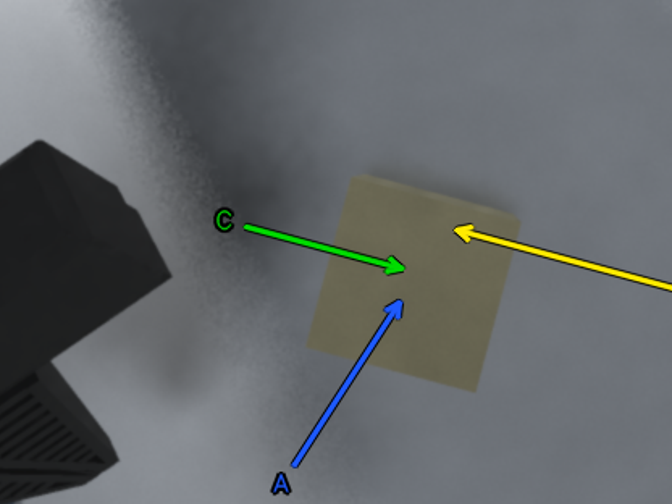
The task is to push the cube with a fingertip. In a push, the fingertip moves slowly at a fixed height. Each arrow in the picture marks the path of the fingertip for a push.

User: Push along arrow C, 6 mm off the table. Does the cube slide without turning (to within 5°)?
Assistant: Yes.
